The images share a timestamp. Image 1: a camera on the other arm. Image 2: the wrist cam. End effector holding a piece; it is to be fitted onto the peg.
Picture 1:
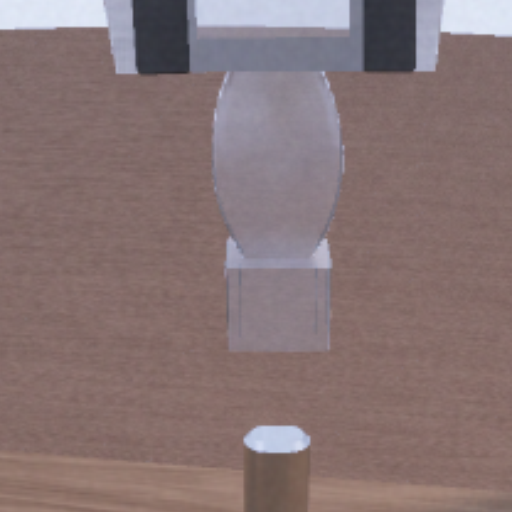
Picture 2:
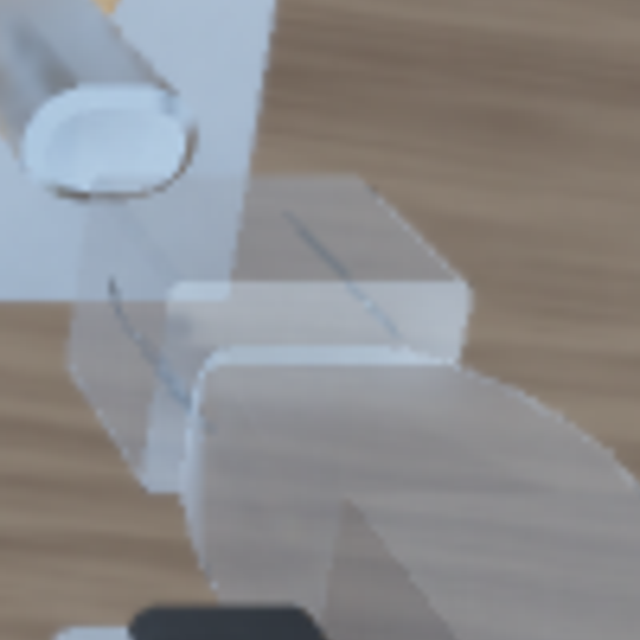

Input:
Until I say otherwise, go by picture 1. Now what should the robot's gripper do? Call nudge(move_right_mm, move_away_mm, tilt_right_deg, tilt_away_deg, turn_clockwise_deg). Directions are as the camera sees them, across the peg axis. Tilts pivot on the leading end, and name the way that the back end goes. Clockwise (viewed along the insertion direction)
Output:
nudge(0.0, 0.0, 0, 0, 0)

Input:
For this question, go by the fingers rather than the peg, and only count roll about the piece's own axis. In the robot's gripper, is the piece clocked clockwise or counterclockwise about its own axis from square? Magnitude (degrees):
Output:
0°
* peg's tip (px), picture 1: [277, 434]
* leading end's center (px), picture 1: [278, 334]
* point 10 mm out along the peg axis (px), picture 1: [277, 383]
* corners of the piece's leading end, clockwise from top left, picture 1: [229, 318], [325, 318], [329, 352], [227, 352]
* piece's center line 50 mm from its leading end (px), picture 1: [274, 36]
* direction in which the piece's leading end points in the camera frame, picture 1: [0.07, 0.86, 0.51]
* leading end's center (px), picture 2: [213, 274]
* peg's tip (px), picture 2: [115, 150]
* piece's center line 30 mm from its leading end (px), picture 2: [416, 529]
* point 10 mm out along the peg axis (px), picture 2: [164, 212]
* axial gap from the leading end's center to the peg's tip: 19.1 mm
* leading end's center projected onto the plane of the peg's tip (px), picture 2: [115, 150]
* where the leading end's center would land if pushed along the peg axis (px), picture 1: [277, 434]
